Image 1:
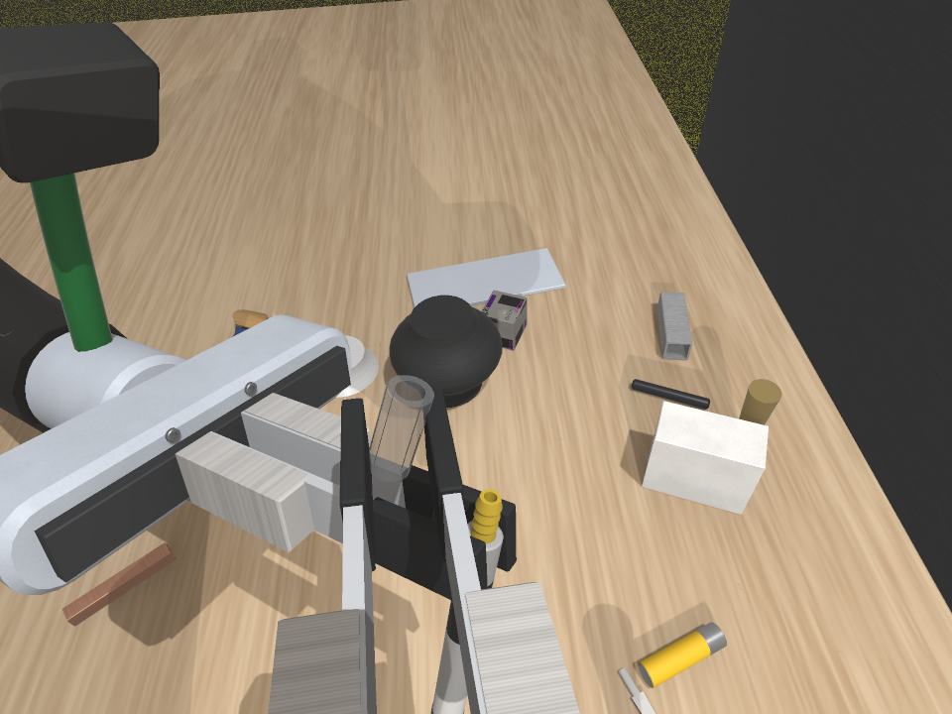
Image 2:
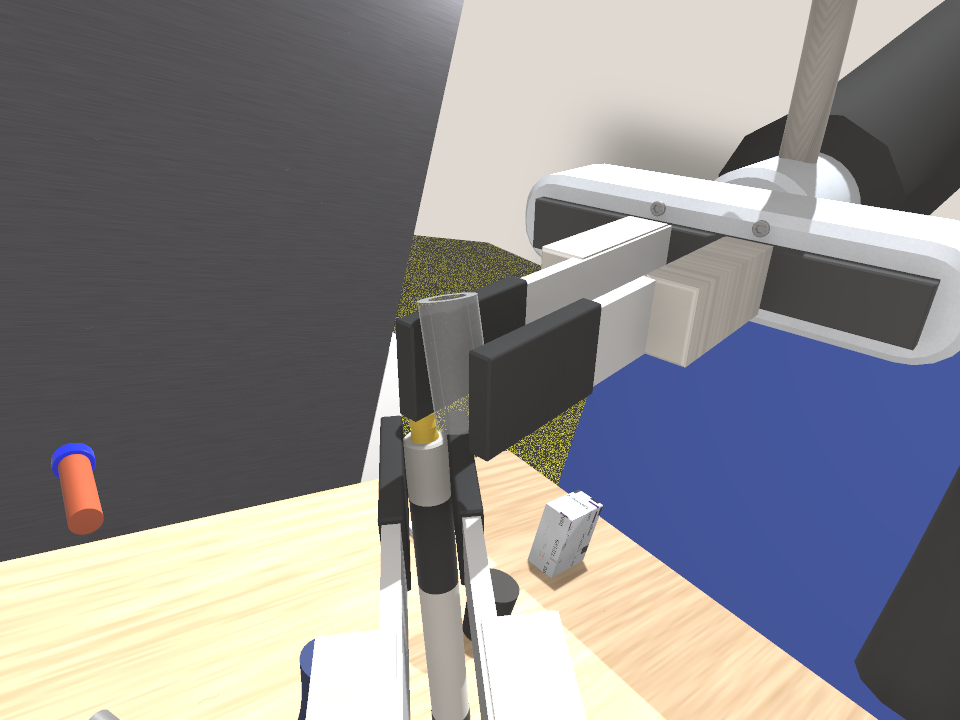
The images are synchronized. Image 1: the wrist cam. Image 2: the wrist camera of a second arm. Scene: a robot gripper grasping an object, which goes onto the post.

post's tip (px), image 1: (490, 497)
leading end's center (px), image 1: (387, 465)
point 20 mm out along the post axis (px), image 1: (501, 441)
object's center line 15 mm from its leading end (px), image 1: (399, 426)
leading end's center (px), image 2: (465, 425)
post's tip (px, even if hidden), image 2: (419, 385)
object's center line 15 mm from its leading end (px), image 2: (455, 356)
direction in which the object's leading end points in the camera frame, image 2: [0.13, 0.97, 0.21]
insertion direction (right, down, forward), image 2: [0.06, 0.94, 0.35]
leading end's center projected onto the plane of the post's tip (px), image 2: (466, 430)
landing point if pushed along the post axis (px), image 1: (387, 469)
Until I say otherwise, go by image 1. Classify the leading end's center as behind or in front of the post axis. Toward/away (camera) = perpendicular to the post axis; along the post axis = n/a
behind
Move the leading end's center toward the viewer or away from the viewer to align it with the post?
toward
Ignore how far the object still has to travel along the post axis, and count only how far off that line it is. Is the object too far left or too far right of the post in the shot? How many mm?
Left, 29 mm
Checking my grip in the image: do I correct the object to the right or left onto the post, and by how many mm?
Right, 29 mm
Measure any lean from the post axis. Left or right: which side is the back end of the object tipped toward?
Right
